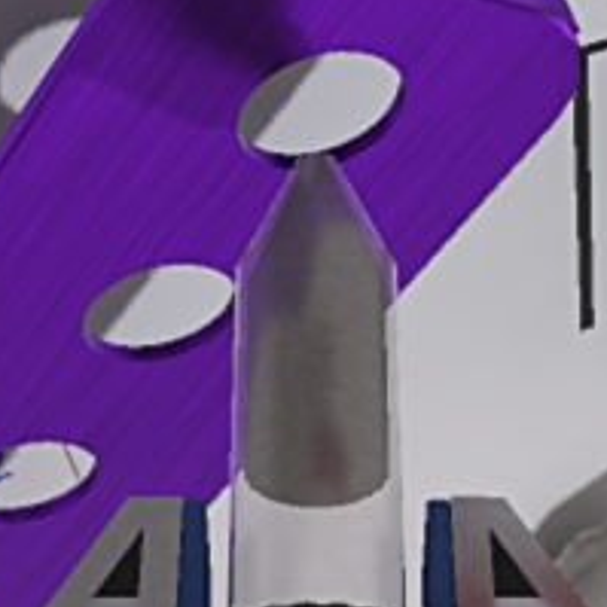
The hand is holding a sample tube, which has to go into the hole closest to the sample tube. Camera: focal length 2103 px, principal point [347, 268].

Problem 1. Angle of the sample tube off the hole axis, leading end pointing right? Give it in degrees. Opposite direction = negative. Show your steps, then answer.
Leading end at [316, 162]
30 mm back along its center line: [316, 512]
If it were straight, that would be at [429, 496]
The difference has a component of 112.2 px left
At about 14.76 px/mm, that's 112.2 / 14.76 = 7.6 mm
Its tail end leans asin(7.6 / 30) = 15° that way, so its leading end points right
=> +15
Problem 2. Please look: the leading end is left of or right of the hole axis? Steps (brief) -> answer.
Leading end at [316, 162], hole at [322, 113]
Gap along the axis ≈ 4.8 mm
Pushed straight in, it lands at [300, 115]
Its miss has a component of 21.3 px left
Scale that way ≈ 12.94 px/mm
Offset = 21.3 / 12.94 = 1.6 mm
=> Left
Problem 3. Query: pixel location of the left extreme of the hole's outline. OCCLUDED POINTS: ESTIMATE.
[240, 141]
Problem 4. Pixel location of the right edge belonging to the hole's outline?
[404, 84]
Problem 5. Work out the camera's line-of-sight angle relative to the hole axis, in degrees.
51 degrees
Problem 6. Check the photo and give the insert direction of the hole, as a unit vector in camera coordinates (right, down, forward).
[-0.26, -0.78, 0.57]
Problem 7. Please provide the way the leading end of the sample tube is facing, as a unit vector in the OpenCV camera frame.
[-0.01, -0.82, 0.58]
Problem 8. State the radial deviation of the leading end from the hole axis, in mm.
1.7 mm
